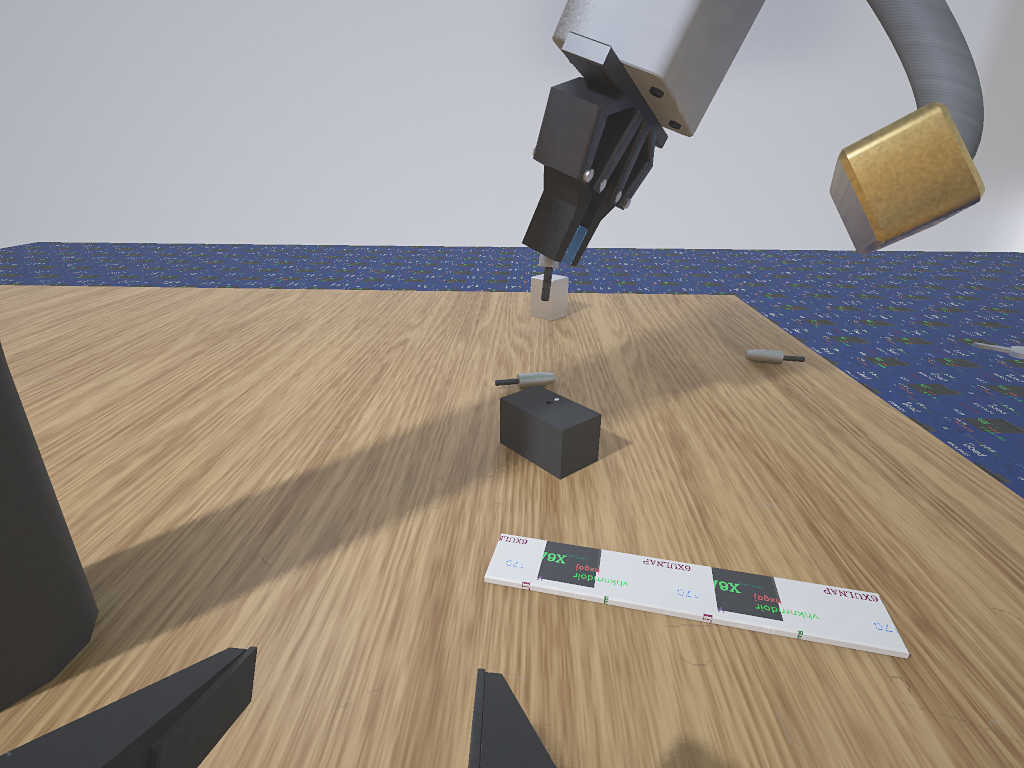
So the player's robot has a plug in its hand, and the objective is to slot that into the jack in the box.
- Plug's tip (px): [544, 300]
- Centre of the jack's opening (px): [549, 402]
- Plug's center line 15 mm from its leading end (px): [549, 264]
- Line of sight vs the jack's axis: 65°
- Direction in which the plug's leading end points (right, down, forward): [-0.12, 0.98, 0.18]
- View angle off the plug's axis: 89°
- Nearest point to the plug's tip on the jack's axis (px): [552, 301]
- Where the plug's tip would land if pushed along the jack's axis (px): [541, 402]
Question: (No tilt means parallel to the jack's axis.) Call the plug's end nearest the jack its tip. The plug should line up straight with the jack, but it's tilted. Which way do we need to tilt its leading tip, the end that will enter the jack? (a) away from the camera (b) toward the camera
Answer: a
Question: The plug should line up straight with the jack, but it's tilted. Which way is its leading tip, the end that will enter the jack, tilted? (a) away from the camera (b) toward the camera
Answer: b
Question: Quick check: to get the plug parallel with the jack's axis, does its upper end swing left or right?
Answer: Left
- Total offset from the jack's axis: 3.5 mm
